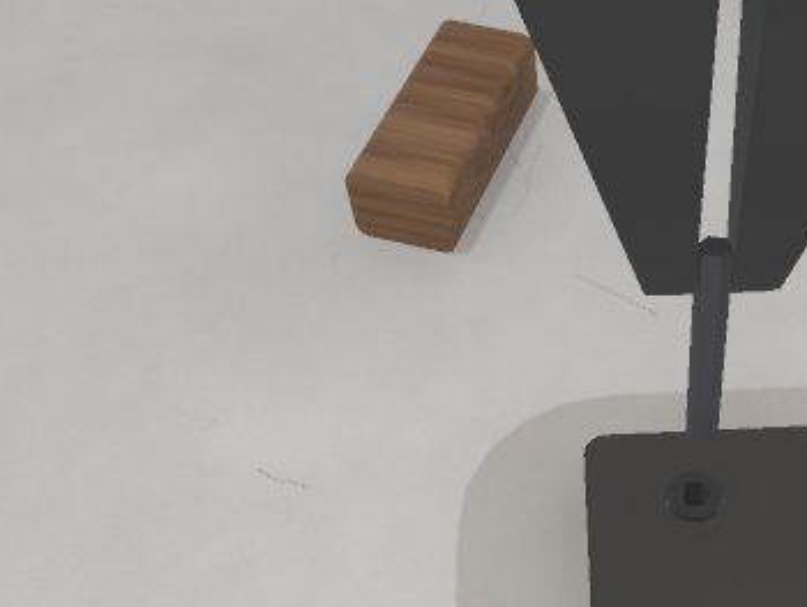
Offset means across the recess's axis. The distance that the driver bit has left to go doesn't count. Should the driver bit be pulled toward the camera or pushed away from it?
pushed
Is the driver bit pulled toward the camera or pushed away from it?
pulled
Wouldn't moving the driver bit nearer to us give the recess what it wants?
No
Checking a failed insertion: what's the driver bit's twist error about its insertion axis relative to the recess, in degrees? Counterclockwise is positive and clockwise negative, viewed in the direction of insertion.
-15.3°
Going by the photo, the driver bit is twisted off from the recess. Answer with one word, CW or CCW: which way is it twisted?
CW
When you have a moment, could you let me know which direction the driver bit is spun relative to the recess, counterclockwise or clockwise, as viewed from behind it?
Clockwise
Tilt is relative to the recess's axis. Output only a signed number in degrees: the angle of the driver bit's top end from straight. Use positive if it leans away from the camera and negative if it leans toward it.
3.3
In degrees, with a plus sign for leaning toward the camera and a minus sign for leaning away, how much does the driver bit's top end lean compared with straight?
-3.3°
